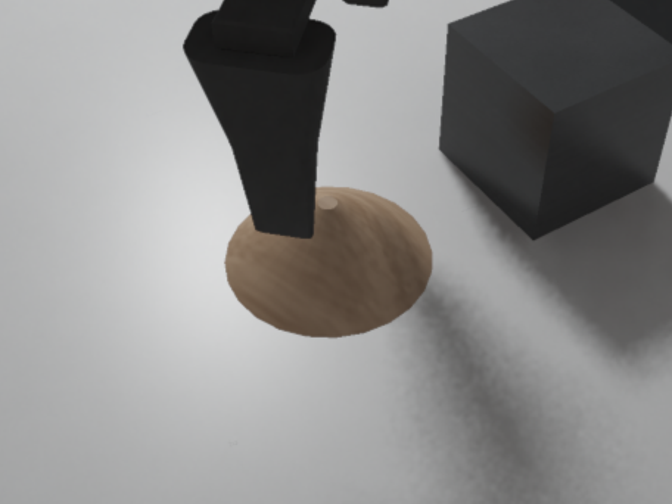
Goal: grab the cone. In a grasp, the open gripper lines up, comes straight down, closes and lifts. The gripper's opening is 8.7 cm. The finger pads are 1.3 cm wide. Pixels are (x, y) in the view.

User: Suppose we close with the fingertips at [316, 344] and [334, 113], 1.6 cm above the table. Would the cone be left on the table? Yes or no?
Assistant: Yes
